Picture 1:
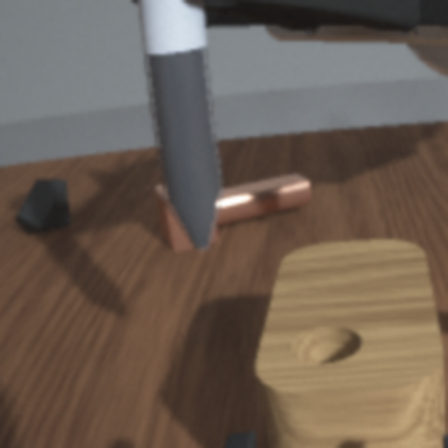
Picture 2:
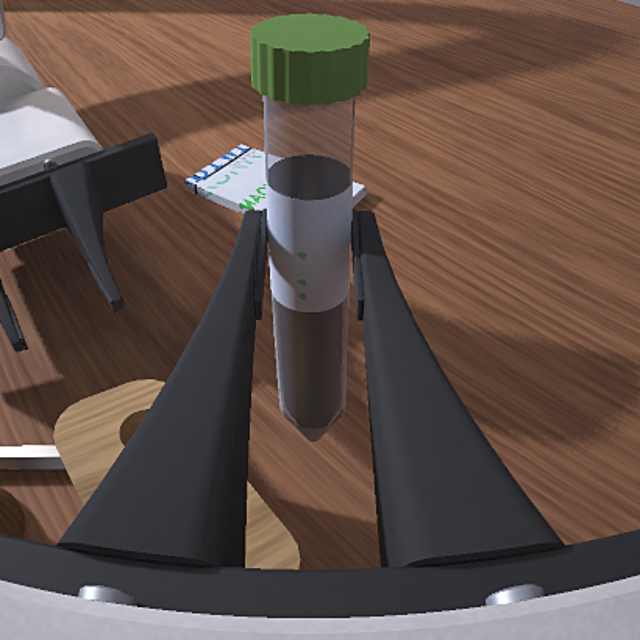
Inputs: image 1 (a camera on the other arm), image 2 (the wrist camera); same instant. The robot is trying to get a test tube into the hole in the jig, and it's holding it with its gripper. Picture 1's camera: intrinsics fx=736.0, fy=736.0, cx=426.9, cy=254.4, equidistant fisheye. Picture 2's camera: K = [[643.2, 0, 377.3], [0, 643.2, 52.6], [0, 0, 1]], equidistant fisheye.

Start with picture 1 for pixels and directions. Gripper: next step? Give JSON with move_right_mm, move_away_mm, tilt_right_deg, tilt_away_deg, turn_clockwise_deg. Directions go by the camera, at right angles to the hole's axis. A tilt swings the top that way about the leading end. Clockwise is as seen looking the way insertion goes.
{"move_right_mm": 23.2, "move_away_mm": -33.7, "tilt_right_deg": 0, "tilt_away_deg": 0, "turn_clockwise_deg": 0}
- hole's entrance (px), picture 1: (325, 344)
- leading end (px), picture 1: (202, 248)
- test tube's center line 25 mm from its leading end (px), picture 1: (186, 143)
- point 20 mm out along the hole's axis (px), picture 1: (315, 251)
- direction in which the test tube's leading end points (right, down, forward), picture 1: [0.04, 0.92, 0.40]
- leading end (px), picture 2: (313, 436)
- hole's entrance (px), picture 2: (148, 431)
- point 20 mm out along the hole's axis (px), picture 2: (132, 380)
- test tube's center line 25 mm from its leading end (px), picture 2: (311, 364)
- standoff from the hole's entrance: 10.7 mm
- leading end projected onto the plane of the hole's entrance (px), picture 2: (314, 460)
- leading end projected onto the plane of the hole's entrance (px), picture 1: (209, 290)
